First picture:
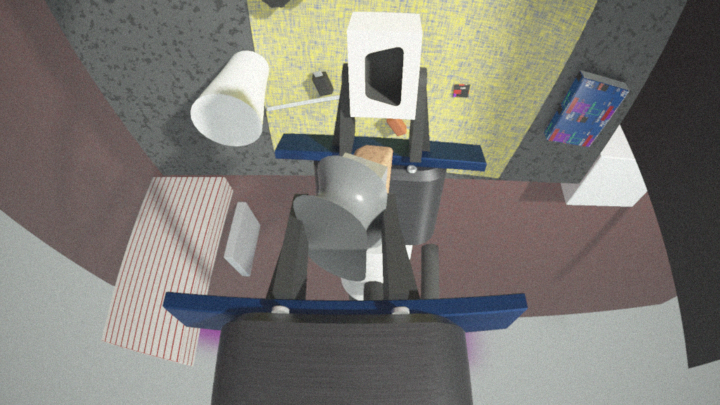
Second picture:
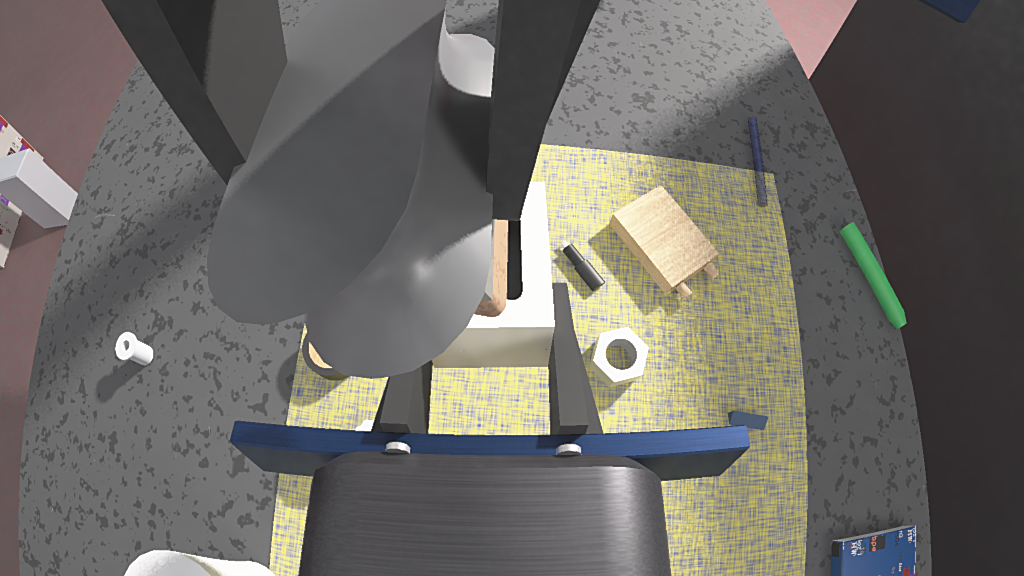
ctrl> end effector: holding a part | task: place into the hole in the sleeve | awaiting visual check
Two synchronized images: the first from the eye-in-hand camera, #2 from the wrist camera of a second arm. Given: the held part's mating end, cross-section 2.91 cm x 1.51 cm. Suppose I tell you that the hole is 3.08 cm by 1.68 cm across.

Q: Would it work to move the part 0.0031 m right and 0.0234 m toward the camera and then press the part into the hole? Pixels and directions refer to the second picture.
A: Not yet. That move goes the wrong way. Swing the part's rear end 19 deg right and 4 deg away from the camera, pivoting on its leading end. Roll it 2 deg counterclockwise, as seen from its rear end. Move the part 0.0031 m right and 0.0234 m away from the camera. Then push it straight in.
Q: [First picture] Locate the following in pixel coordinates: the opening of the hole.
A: (383, 77)
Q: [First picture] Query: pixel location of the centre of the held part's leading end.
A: (376, 163)
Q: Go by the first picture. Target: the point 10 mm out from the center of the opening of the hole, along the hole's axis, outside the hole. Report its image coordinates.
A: (382, 88)
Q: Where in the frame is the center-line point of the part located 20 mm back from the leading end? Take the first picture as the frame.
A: (357, 200)
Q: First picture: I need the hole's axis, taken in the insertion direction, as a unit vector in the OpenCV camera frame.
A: [0.09, -0.76, 0.64]
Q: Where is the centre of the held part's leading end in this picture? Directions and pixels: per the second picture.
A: (473, 252)
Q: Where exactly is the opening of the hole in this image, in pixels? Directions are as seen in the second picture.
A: (488, 247)
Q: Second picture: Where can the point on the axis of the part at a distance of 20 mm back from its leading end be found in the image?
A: (419, 186)
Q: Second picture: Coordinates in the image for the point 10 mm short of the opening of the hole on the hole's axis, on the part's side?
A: (486, 222)
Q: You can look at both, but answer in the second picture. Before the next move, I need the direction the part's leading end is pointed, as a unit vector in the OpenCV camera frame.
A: [0.32, 0.41, 0.85]
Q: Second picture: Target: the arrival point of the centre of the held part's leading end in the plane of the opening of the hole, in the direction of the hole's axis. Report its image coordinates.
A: (482, 332)
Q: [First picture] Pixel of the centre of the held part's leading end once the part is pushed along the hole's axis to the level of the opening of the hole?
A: (380, 119)
